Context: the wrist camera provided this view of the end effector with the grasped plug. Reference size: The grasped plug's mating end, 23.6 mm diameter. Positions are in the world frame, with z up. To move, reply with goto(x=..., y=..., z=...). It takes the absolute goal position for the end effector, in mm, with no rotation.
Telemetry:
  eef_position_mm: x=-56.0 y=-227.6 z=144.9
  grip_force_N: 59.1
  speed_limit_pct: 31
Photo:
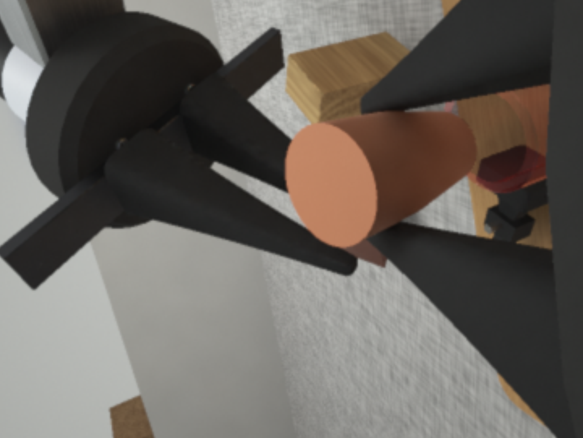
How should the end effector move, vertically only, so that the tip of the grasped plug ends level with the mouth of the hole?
goto(x=-56.0, y=-227.6, z=134.2)
